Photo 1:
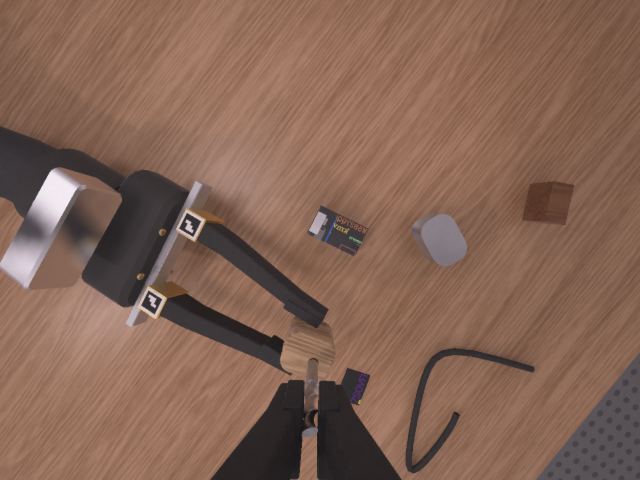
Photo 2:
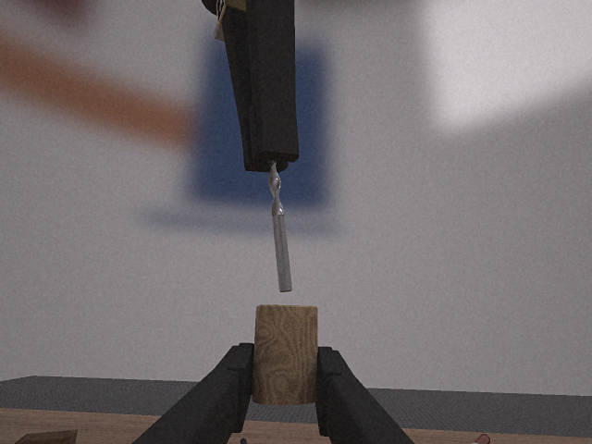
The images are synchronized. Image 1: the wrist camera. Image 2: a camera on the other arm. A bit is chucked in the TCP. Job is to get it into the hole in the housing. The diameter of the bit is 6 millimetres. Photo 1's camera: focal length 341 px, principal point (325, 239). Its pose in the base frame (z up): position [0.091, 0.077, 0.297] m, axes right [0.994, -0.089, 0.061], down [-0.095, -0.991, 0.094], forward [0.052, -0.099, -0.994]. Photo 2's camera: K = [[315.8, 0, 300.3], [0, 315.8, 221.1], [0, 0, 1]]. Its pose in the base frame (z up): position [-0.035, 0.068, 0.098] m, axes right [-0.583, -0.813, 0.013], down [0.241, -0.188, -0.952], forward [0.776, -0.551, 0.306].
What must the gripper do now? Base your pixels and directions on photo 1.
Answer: Tilt the bit's rear end 9 degrees farther from the camera, pivoting on its leading end. Move the bit 2.4 mm farther from the camera. Then guide it straight in.
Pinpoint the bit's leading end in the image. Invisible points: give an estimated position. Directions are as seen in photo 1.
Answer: (312, 364)
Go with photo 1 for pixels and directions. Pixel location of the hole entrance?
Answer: (313, 363)
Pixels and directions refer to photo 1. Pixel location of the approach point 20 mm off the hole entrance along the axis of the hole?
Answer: (313, 380)
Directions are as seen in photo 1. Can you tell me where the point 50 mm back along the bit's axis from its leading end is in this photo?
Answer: (311, 398)
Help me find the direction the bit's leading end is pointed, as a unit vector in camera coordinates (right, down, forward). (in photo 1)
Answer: [-0.03, 0.07, 1.00]
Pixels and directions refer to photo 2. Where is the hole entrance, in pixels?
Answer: (289, 306)
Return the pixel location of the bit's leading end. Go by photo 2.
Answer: (286, 291)
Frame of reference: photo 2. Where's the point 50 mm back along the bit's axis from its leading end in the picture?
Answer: (275, 186)
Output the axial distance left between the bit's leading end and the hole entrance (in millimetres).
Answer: 6.4 mm
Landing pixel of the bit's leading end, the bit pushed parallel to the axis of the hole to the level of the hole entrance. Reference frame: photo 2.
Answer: (285, 306)
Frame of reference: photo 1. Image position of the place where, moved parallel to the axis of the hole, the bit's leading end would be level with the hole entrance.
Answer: (312, 359)
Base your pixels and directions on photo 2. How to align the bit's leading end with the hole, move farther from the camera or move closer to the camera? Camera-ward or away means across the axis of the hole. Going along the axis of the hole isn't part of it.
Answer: farther
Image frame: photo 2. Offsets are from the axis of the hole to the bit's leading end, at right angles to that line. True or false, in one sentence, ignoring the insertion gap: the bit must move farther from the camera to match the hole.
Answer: True, it must move farther from the camera.
